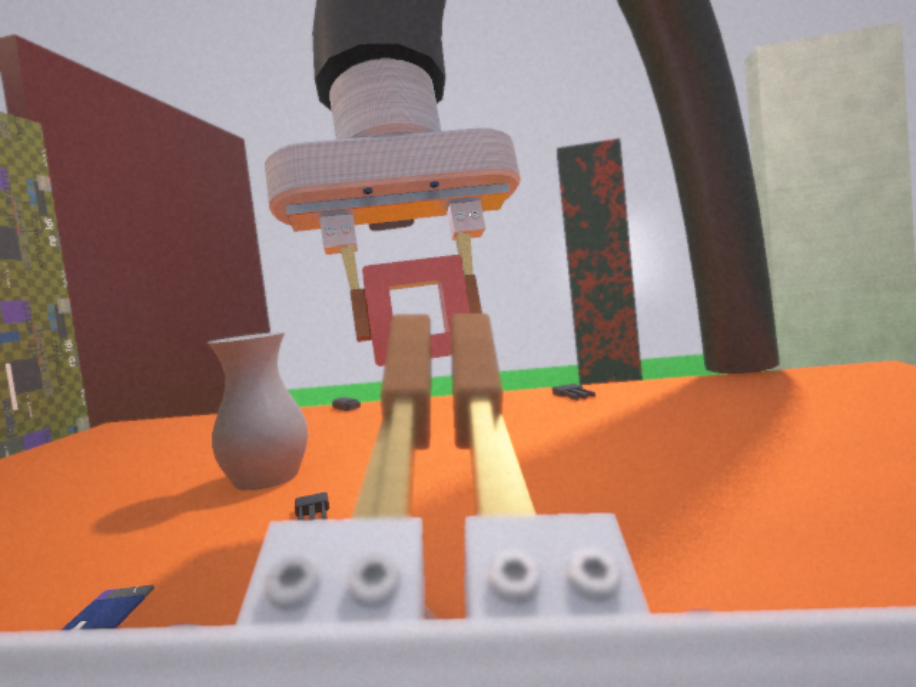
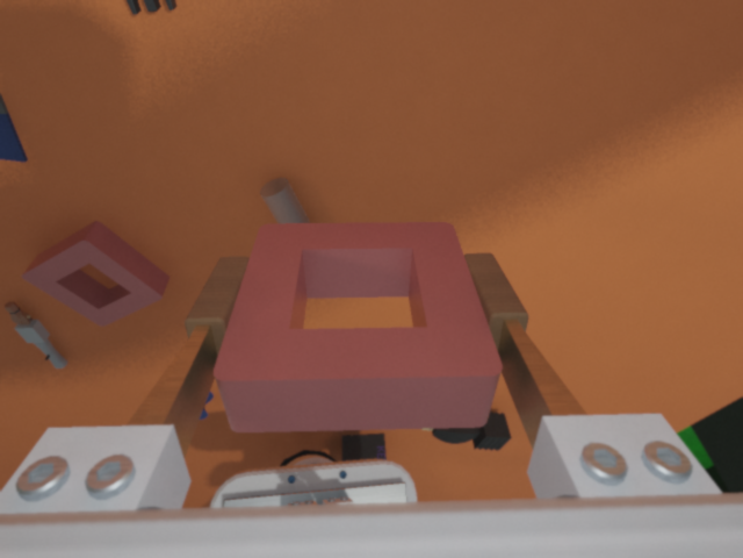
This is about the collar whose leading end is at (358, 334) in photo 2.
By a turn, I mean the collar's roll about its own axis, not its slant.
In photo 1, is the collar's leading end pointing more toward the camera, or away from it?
Toward
